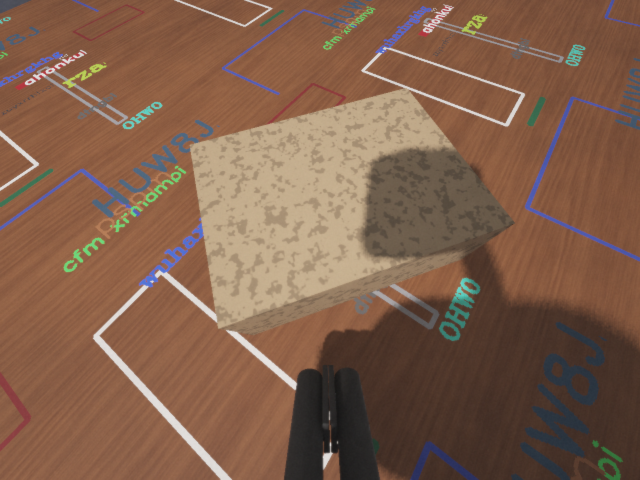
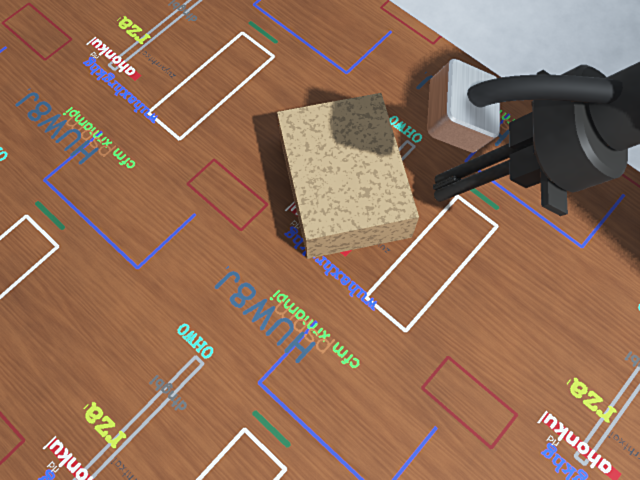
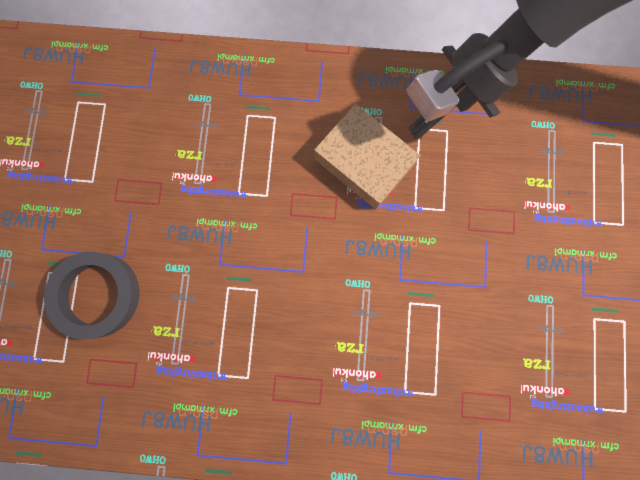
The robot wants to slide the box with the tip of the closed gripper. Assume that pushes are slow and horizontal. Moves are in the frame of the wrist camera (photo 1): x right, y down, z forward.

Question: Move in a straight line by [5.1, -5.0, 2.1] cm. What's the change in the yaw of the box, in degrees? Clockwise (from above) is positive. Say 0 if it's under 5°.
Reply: -13

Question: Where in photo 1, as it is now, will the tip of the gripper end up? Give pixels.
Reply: [441, 235]

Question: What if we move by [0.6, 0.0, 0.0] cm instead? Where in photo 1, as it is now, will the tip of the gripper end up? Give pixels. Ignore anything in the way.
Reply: [346, 376]

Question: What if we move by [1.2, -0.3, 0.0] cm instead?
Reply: [361, 368]
